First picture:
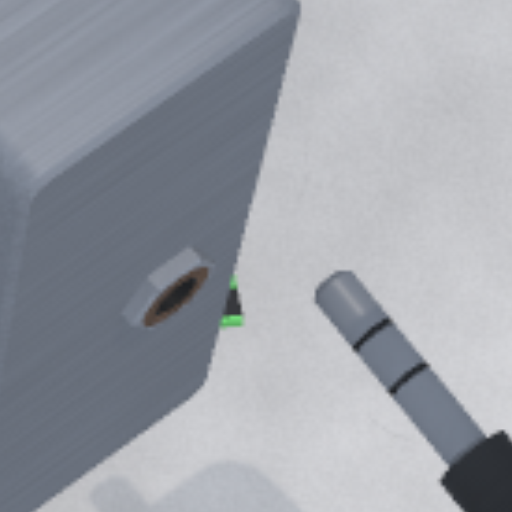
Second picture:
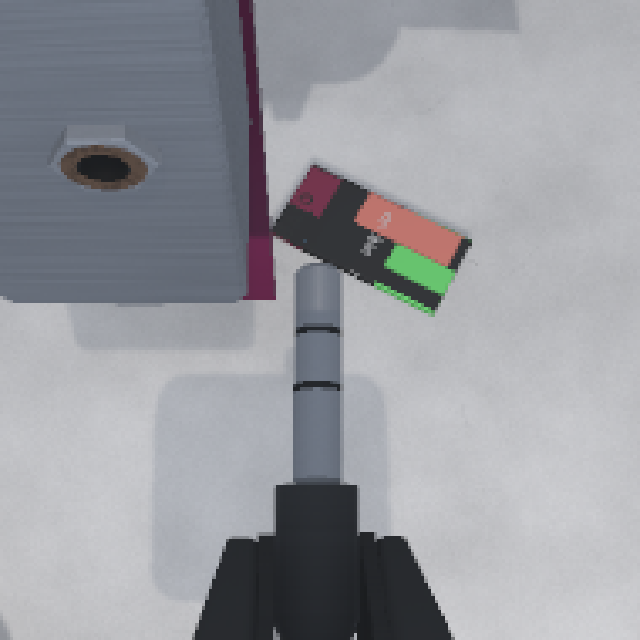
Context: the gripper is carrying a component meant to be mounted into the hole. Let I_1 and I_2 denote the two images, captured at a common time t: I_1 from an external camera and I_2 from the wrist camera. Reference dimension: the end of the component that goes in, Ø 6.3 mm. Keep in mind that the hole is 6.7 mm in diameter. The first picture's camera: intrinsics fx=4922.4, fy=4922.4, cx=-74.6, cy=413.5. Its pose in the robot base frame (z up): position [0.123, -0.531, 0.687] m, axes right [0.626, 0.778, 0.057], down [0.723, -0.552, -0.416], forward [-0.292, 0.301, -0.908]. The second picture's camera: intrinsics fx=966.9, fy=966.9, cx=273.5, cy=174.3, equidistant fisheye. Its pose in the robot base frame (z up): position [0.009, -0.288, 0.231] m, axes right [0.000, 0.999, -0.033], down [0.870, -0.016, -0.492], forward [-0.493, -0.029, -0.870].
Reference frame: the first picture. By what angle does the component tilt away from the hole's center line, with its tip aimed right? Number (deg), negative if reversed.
3
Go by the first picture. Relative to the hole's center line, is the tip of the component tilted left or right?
right
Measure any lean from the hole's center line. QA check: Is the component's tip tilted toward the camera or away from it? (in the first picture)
The tip is tilted 4° toward the camera.
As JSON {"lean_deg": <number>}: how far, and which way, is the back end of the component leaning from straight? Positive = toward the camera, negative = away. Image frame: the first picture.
{"lean_deg": -4}
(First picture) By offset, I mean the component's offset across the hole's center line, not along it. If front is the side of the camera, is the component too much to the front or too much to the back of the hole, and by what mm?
Too much to the back, 29.7 mm.
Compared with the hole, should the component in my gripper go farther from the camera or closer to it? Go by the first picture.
It should go closer to the camera.
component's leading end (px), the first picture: (328, 280)
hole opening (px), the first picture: (175, 296)
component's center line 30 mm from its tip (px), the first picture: (471, 456)
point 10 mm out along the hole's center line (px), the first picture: (226, 353)
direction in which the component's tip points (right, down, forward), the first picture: [-0.60, -0.77, 0.22]
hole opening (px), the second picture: (103, 168)
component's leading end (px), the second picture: (318, 267)
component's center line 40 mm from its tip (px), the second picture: (316, 564)
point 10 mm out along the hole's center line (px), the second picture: (96, 243)
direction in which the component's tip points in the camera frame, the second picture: [0.02, -0.91, 0.42]
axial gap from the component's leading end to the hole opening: 3.8 mm
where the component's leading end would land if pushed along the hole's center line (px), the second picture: (318, 242)
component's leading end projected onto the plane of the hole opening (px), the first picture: (309, 260)
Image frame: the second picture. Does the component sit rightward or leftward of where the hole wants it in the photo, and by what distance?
Rightward, 28.0 mm
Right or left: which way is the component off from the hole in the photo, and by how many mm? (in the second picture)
Right, 28.0 mm
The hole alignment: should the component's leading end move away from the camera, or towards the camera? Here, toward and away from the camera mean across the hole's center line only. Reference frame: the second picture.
towards
